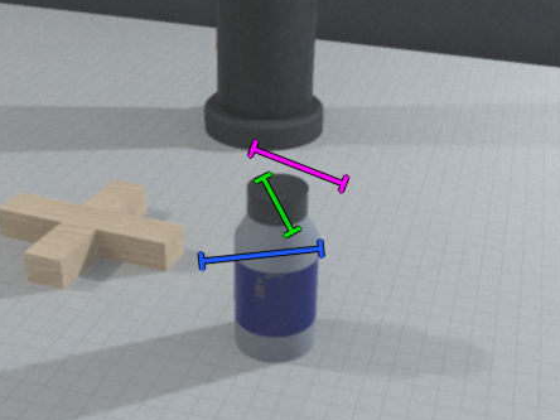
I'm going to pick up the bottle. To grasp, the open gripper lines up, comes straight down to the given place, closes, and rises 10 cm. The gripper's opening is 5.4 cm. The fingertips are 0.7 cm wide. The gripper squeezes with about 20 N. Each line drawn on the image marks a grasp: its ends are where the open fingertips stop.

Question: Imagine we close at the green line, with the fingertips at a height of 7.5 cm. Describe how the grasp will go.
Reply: It's held firmly, and lifts cleanly.
